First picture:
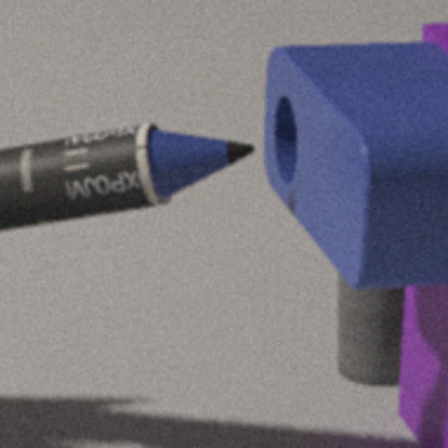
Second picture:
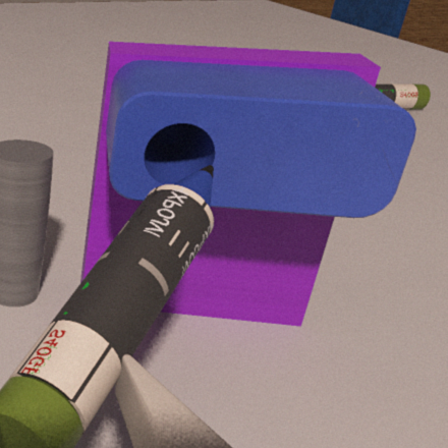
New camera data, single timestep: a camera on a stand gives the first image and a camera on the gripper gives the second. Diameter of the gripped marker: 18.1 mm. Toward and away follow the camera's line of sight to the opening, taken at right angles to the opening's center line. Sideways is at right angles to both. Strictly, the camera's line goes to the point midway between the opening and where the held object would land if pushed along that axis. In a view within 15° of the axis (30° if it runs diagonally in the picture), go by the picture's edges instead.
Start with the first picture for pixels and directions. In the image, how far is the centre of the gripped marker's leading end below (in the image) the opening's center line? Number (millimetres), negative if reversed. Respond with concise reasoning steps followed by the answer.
Leading end at (253, 148), opening at (285, 139)
Gap along the axis ≈ 9.3 mm
Pushed straight in, it lands at (294, 147)
Its miss has a component of 7.5 px toward the bottom of the picture
Scale that way ≈ 4.59 px/mm
Offset = 7.5 / 4.59 = 1.6 mm
So: 1.6

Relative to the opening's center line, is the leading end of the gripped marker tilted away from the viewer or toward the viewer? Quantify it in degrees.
Toward, 31°

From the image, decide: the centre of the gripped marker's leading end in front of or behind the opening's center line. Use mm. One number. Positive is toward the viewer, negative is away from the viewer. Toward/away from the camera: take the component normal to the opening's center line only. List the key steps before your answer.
The first picture: leading end at (253, 148), opening at (285, 139)
The second picture: leading end at (210, 167), opening at (179, 155)
Let g be the gap along the axis, d the offset away from the first picture's camera, and s the offset downward in the first picture
s ≈ 1.6 mm
In the first picture it looks 7.2 mm out along the axis: 0.96 g + 0.27 d = 7.2
In the second picture it looks 6.7 mm across the axis (right is positive): -0.99 d - 0.13 s = 6.7
Solving: g = 9.5 mm, d = -7.0 mm
So: 7.0
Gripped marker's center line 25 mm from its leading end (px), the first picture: (147, 166)
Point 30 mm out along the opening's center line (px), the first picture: (154, 145)
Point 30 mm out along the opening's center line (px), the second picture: (193, 199)
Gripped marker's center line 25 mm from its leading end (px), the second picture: (173, 220)
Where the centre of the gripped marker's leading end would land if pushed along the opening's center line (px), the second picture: (205, 155)
